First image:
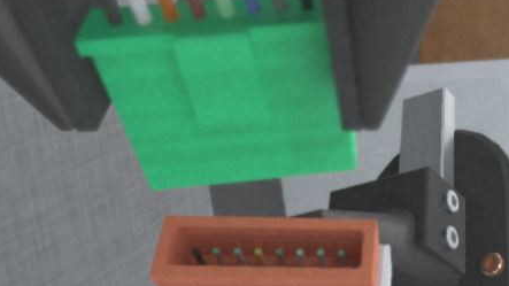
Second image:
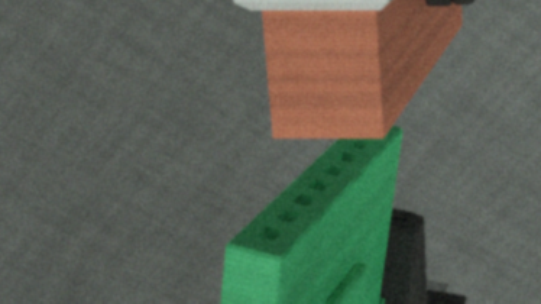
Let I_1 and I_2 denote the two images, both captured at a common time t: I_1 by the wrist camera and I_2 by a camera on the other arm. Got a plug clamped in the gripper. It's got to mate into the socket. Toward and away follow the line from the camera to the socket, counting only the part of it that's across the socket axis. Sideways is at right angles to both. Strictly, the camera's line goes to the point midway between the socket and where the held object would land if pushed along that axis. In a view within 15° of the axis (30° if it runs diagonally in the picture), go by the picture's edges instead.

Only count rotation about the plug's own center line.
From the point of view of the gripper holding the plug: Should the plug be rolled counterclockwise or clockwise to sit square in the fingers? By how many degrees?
7.8 degrees clockwise
